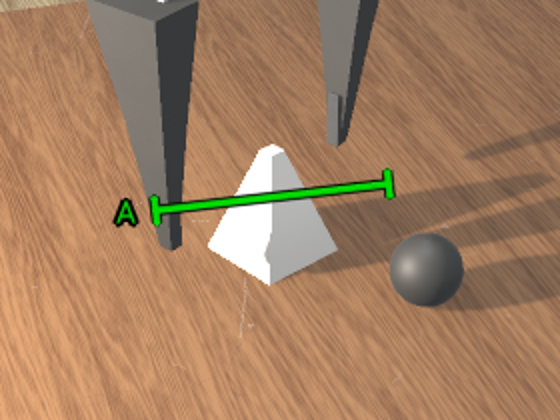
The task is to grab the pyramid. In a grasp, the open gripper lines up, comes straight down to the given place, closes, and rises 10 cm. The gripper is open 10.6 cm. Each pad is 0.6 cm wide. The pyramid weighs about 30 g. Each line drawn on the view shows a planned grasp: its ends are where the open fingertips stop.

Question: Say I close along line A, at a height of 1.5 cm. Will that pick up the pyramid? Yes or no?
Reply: No
